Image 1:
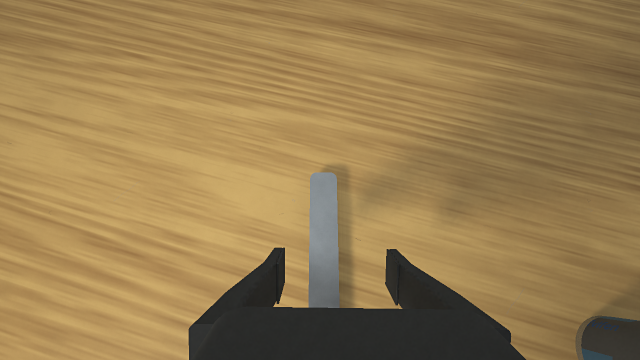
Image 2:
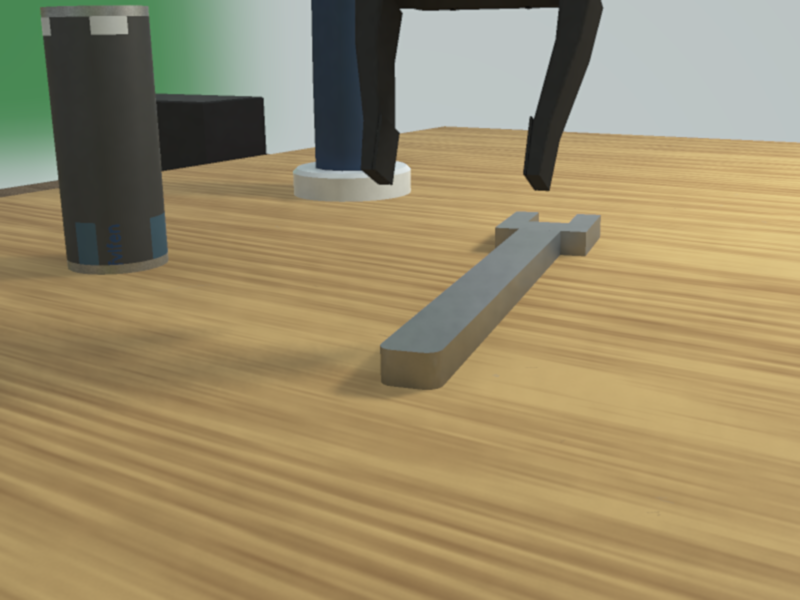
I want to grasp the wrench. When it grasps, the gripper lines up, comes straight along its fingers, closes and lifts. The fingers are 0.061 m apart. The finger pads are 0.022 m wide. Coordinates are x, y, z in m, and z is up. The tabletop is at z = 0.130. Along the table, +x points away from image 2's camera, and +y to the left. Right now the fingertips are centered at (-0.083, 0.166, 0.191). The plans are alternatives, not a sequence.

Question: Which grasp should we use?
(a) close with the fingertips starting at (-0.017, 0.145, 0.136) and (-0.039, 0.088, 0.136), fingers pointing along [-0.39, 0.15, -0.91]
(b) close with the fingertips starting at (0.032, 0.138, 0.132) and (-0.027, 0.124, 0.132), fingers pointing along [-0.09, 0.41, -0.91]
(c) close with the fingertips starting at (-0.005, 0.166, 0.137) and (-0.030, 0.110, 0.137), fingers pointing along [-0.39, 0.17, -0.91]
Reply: (c)

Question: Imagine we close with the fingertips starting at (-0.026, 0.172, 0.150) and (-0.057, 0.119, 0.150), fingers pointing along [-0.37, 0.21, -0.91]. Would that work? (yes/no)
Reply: no

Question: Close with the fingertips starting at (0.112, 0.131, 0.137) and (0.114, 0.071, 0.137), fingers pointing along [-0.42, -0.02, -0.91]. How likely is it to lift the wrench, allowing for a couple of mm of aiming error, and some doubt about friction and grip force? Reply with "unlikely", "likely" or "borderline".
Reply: unlikely

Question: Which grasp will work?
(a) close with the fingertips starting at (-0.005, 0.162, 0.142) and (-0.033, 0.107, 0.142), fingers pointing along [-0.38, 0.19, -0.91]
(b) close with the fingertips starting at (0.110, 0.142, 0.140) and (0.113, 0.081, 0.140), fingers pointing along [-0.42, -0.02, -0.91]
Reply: (a)

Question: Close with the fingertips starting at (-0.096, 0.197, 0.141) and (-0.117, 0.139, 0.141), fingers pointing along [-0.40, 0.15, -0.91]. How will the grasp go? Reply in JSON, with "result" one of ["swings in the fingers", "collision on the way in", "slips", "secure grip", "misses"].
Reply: {"result": "swings in the fingers"}

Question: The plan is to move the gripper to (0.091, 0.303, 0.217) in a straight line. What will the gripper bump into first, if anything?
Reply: Nothing

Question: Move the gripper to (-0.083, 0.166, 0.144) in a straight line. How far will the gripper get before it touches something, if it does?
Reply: All the way

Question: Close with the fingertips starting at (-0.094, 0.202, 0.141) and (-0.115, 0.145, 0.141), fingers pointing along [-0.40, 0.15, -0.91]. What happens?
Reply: It swings in the fingers, since they grip too far from its center of mass.

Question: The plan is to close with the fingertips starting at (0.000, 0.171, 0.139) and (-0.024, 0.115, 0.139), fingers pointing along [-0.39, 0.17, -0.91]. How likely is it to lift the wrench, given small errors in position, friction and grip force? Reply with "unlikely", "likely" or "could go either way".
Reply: likely

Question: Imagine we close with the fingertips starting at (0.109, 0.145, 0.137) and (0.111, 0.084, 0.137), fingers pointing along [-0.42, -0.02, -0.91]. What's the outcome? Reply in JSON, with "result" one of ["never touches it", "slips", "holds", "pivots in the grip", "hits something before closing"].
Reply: {"result": "pivots in the grip"}

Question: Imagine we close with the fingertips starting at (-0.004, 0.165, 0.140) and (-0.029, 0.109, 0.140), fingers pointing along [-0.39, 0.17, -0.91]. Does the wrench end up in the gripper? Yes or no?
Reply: Yes

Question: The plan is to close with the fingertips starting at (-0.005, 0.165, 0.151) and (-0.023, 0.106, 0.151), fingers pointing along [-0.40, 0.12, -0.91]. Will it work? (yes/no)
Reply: no

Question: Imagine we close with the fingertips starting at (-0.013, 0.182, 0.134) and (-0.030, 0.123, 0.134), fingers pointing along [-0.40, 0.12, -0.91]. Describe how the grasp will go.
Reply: A finger hits the table on the way in.

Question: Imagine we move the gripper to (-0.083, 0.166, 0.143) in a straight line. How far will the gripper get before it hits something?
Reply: All the way
